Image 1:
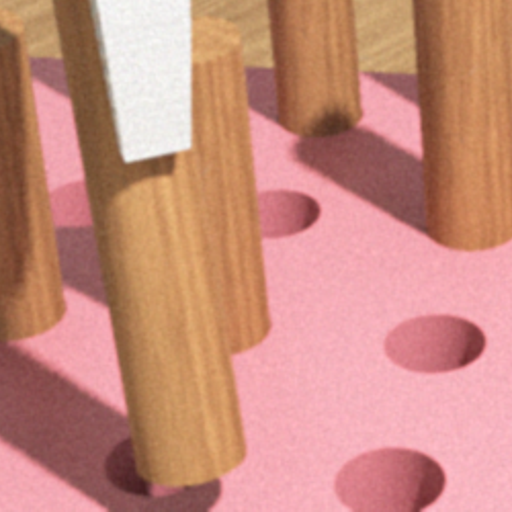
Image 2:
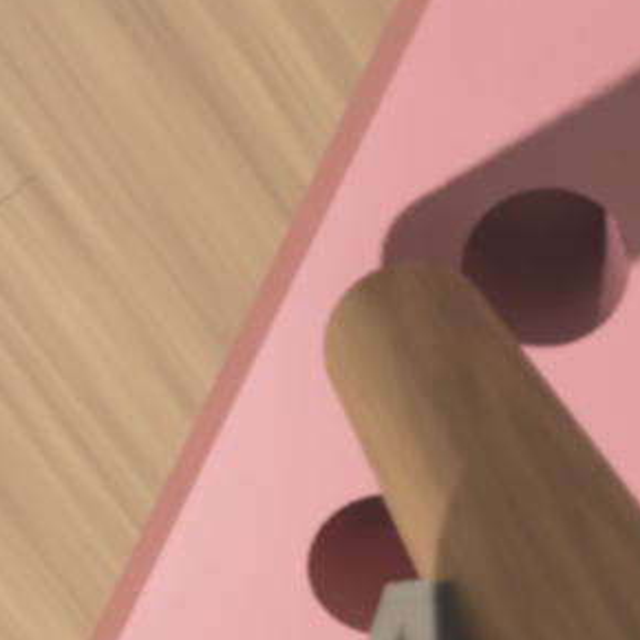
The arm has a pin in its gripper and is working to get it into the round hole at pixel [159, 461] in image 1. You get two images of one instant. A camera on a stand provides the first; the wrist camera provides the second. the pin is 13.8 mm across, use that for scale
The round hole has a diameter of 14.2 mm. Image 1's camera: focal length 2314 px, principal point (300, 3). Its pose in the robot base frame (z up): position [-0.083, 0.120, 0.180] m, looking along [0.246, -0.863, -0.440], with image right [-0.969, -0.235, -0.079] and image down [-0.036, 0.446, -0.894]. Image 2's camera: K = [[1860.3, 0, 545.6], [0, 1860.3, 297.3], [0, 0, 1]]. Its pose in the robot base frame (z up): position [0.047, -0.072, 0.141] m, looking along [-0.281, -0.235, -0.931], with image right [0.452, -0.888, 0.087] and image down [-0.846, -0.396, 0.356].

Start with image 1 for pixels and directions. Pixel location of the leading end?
(192, 458)

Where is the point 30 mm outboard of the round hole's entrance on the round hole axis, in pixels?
(133, 265)

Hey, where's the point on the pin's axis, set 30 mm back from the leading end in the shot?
(152, 233)

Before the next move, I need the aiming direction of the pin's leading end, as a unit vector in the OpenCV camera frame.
[0.14, 0.95, 0.27]

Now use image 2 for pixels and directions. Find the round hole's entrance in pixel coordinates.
(545, 269)

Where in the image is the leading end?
(408, 343)

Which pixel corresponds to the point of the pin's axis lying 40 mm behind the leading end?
(548, 575)

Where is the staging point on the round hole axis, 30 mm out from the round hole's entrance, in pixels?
(584, 420)

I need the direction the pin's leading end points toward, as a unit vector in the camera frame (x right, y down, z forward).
[-0.27, -0.32, 0.91]

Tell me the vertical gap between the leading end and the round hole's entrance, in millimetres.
8.1 mm

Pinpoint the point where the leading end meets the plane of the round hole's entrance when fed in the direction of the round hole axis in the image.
(407, 306)

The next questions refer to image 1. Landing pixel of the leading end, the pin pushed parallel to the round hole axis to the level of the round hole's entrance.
(198, 511)

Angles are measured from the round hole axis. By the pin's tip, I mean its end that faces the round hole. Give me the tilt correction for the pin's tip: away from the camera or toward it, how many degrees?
Away from the camera, 11°

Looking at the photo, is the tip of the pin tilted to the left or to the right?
To the right.

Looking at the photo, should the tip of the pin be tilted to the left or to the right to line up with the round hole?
To the left.

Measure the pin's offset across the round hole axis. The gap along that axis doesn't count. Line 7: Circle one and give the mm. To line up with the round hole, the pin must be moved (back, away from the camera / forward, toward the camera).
Back, away from the camera, 11.2 mm

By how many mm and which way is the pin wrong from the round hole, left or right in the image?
4.2 mm right

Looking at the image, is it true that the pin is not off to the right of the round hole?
No

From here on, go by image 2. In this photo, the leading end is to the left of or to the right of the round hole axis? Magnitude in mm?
left, 11.8 mm

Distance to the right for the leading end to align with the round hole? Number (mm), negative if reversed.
11.8
